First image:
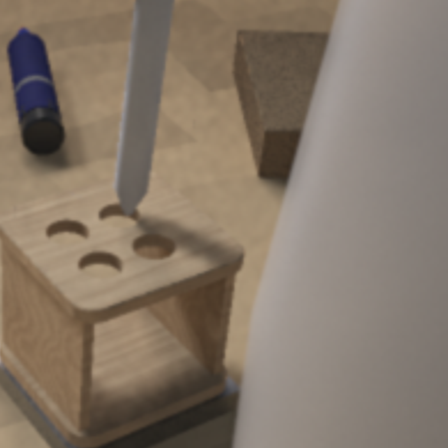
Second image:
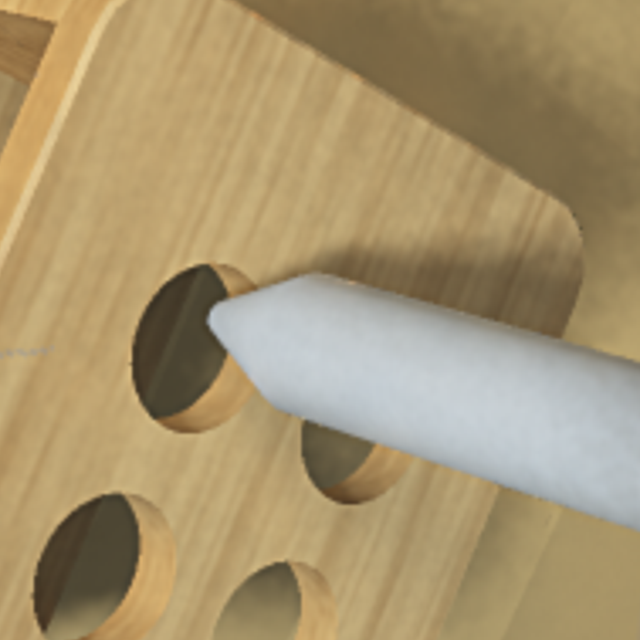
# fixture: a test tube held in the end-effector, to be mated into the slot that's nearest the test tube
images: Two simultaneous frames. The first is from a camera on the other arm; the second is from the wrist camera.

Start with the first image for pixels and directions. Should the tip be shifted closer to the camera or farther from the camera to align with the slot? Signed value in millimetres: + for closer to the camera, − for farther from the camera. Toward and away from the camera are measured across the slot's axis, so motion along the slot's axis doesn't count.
1
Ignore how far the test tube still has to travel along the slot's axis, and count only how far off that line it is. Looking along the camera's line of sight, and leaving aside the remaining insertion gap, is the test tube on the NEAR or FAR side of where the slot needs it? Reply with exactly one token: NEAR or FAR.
FAR
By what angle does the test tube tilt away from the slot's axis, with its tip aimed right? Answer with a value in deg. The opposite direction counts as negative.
-3
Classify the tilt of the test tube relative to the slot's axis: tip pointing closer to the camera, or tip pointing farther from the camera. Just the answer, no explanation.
farther
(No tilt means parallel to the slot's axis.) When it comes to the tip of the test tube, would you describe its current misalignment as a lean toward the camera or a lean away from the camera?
Away
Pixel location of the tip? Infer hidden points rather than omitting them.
[127, 213]
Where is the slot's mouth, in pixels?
[119, 215]
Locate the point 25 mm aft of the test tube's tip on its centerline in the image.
[138, 129]
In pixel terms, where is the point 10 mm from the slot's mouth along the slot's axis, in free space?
[121, 182]
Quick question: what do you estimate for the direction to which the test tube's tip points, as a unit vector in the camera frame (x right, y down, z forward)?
[-0.11, 0.79, 0.61]
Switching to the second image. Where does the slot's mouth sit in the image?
[202, 348]
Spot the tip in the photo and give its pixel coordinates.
[222, 317]
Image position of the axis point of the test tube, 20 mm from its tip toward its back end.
[451, 388]
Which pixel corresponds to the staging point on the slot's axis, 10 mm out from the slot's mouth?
[304, 384]
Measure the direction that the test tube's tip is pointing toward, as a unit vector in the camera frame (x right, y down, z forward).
[-0.70, -0.23, 0.68]
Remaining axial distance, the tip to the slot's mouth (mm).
0 mm
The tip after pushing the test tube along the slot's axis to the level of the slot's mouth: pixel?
[220, 317]
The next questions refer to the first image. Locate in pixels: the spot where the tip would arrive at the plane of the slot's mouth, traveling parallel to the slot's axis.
[127, 213]
